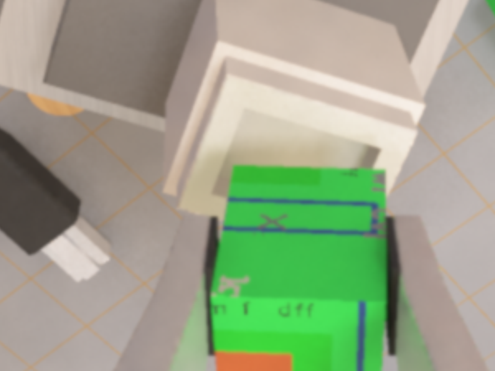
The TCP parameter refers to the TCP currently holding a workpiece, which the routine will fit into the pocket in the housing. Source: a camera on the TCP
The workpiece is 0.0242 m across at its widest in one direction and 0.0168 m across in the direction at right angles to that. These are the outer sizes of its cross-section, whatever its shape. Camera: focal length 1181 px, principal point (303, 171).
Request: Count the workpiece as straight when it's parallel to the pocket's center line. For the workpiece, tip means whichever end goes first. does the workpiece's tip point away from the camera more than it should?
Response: no
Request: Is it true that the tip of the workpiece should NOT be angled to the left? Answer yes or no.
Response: no
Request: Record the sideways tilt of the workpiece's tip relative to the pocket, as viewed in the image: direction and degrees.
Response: Right, 9°
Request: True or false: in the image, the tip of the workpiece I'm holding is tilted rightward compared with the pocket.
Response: True
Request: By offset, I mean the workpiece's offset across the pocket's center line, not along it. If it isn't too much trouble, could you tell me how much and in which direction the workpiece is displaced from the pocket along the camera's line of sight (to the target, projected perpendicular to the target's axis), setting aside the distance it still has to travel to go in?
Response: 1.1 mm toward the camera
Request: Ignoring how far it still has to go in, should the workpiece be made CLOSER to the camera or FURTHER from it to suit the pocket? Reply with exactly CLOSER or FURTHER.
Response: FURTHER
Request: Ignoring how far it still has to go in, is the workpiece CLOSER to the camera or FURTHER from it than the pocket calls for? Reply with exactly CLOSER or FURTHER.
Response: CLOSER
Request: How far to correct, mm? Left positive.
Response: 1.2 mm
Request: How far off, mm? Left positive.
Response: -1.2 mm
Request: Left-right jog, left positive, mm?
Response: 1.2 mm
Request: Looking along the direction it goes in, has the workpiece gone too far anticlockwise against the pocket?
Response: Yes
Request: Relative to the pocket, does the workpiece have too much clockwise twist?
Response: No.
